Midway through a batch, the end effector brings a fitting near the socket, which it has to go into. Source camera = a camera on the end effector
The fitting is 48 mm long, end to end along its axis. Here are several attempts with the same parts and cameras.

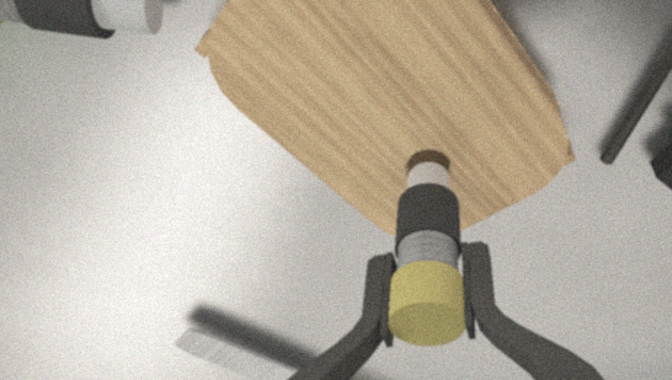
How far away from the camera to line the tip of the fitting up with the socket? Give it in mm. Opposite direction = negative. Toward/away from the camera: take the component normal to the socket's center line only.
0.0
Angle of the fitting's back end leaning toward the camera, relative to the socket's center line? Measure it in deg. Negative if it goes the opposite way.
0
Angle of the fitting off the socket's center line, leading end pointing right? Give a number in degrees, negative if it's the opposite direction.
0
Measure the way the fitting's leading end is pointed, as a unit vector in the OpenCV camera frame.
[0.04, -0.73, 0.68]
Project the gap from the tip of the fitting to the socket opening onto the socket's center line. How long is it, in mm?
3.8 mm

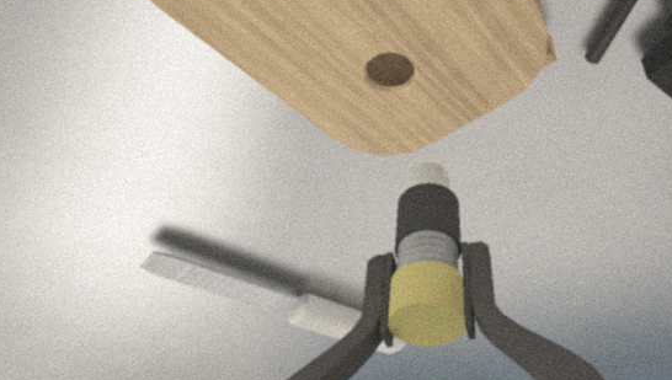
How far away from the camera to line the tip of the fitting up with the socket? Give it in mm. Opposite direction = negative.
-26.0
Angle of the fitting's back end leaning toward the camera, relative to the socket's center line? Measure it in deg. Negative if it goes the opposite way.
11
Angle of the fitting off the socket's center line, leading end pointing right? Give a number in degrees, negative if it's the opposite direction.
2
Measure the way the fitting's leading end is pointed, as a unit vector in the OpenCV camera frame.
[0.04, -0.73, 0.68]
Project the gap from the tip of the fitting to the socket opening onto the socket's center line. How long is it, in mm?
11.1 mm

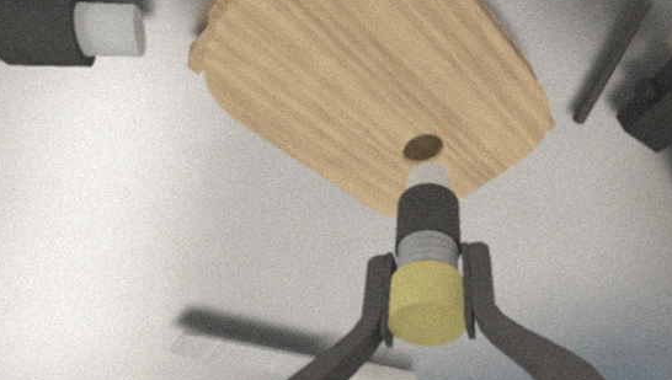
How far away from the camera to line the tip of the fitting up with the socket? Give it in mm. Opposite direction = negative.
2.4
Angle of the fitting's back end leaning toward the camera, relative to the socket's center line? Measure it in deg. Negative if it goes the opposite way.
8
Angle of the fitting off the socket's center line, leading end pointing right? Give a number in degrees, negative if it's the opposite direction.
10
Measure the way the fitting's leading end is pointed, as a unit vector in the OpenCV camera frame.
[0.04, -0.73, 0.68]
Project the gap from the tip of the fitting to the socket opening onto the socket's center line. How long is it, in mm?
12.5 mm

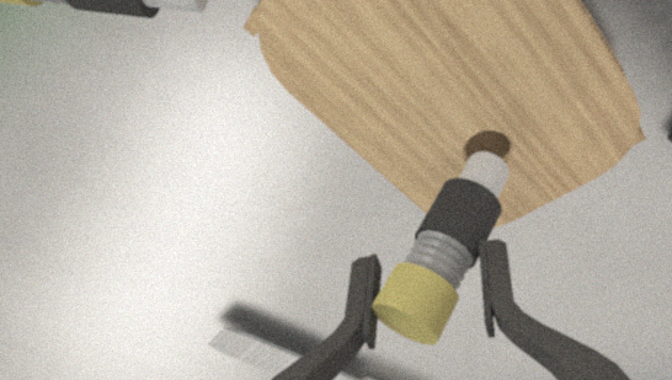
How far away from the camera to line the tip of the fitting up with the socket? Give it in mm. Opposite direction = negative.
-1.6
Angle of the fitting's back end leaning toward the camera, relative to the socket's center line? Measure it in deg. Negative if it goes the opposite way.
-9
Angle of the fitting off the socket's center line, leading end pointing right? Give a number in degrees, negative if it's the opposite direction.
28
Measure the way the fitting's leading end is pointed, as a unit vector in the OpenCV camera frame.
[0.46, -0.78, 0.42]
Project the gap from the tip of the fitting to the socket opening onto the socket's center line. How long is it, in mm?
4.2 mm

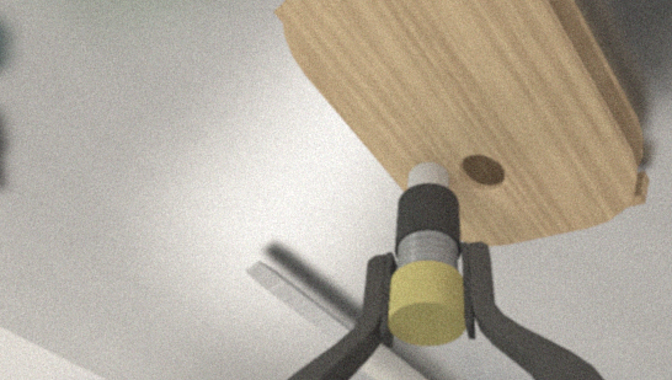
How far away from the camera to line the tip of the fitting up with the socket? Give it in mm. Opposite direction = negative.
-7.4
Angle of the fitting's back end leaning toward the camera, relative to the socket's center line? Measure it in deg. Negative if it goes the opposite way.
10
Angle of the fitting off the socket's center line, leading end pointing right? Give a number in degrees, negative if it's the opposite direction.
-18
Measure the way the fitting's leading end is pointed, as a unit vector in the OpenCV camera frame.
[0.04, -0.73, 0.68]
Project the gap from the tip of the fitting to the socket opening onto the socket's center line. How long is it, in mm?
2.5 mm

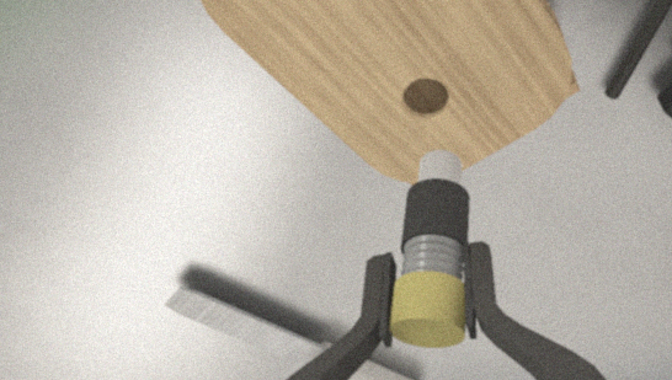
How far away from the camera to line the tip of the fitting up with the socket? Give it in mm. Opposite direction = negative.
-11.4
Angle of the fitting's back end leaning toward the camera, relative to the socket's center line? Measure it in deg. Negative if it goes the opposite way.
-10
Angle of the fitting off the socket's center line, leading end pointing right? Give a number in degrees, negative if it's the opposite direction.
4
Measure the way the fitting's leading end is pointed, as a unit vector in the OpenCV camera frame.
[0.10, -0.84, 0.53]
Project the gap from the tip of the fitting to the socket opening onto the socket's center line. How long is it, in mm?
12.4 mm

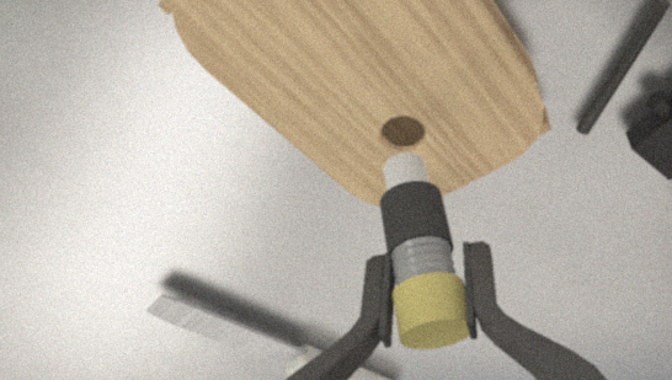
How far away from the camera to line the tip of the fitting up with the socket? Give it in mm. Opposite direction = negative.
-2.6
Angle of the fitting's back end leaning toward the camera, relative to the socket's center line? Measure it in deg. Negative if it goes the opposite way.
-8
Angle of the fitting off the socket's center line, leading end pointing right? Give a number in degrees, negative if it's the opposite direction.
-10
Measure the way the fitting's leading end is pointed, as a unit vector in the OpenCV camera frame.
[-0.14, -0.84, 0.53]
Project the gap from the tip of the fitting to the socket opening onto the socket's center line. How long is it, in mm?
9.4 mm
